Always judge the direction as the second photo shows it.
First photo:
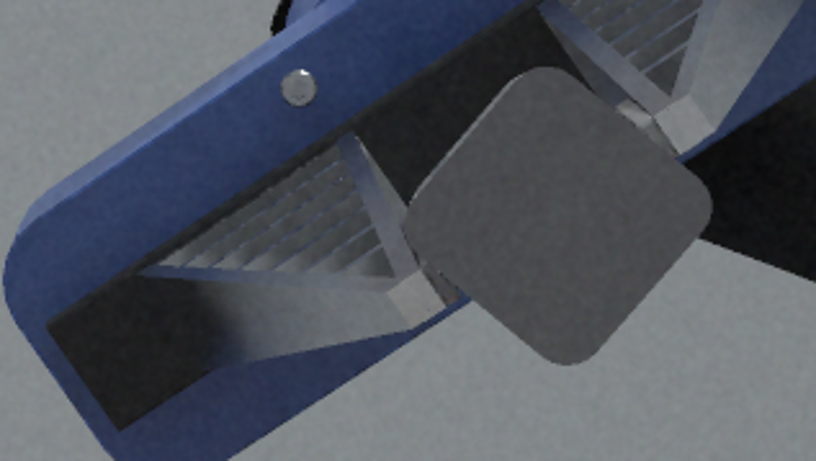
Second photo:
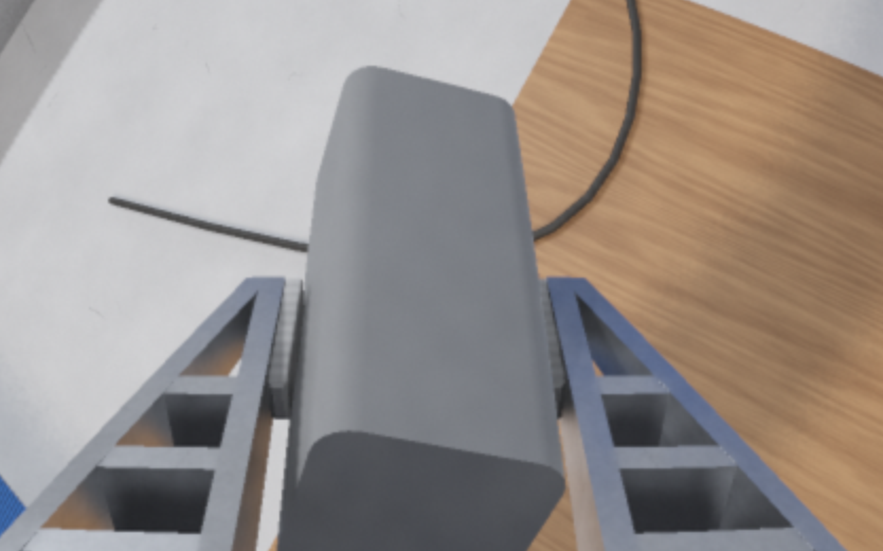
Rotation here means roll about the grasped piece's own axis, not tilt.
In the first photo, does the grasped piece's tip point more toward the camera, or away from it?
Toward

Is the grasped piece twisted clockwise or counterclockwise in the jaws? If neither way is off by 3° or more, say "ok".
Clockwise

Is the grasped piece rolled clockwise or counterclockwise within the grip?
Clockwise
